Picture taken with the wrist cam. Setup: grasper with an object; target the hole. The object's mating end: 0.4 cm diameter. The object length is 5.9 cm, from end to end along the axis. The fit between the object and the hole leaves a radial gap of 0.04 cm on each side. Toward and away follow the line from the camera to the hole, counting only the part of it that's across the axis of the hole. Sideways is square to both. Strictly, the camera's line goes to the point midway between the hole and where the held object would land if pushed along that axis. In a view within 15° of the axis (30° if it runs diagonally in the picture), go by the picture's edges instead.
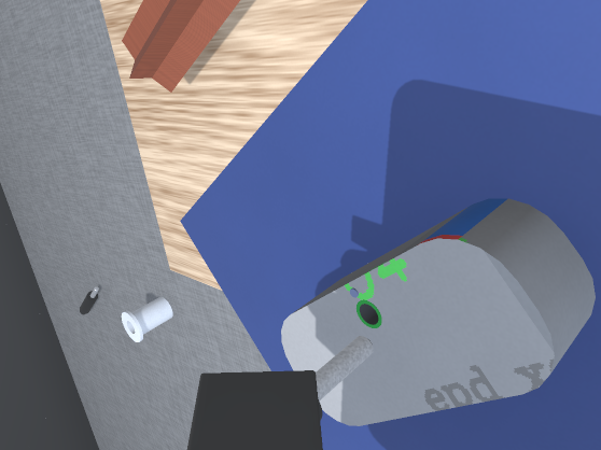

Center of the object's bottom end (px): (366, 343)
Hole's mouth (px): (368, 314)
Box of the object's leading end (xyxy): [360, 337, 372, 350]
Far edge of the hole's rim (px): (363, 319)
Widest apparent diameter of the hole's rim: 24 px
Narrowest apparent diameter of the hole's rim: 15 px
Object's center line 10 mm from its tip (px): (332, 373)
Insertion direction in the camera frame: [0.69, -0.34, 0.64]
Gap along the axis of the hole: 7.4 mm
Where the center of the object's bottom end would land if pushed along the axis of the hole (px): (389, 324)
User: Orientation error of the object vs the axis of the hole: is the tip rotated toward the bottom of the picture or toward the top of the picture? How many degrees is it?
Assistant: 0°
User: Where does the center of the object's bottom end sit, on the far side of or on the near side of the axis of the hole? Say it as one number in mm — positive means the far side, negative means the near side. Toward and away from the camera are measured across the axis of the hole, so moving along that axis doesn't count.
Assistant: -2.8
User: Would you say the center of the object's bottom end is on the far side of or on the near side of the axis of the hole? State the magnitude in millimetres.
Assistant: Near side, 2.8 mm
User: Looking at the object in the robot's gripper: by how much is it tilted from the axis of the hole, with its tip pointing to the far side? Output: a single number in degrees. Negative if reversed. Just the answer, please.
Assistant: 0
